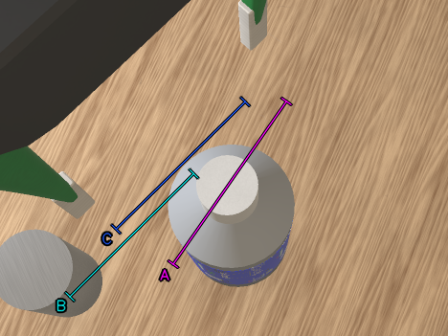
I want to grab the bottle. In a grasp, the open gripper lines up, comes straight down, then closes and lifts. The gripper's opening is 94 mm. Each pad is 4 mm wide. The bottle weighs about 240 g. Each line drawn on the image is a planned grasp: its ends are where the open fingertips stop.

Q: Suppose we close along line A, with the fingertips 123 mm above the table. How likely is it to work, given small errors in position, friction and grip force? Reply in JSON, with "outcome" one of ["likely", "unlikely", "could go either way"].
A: {"outcome": "likely"}
